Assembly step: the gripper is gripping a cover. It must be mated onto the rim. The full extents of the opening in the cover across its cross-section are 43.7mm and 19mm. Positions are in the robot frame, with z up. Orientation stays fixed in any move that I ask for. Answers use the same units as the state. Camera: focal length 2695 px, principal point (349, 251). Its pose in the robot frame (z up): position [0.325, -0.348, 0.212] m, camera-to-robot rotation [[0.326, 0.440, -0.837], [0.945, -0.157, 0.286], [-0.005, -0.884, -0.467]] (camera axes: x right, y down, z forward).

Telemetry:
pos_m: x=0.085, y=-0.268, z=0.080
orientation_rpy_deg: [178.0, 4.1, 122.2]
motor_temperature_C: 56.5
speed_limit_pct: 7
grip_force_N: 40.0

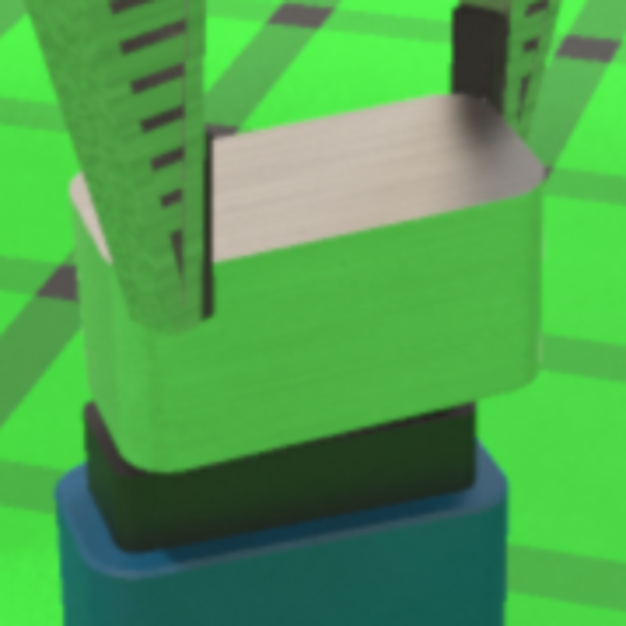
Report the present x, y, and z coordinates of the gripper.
x=0.085, y=-0.268, z=0.080
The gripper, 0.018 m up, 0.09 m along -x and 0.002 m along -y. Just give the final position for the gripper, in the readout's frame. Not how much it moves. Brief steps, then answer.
Now at x=0.085, y=-0.268, z=0.080
Move by x=-0.090, y=-0.002, z=0.018
x: 0.085 - 0.090 = -0.005
y: -0.268 - 0.002 = -0.270
z: 0.080 + 0.018 = 0.098
Answer: x=-0.005, y=-0.270, z=0.098
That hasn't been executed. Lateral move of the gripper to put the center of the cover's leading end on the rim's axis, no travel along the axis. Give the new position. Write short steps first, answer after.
Now at x=0.085, y=-0.268, z=0.080
Move by x=-0.002, y=-0.003, z=0.000
x: 0.085 - 0.002 = 0.083
y: -0.268 - 0.003 = -0.271
z: 0.080 + 0.000 = 0.080
Answer: x=0.083, y=-0.271, z=0.080
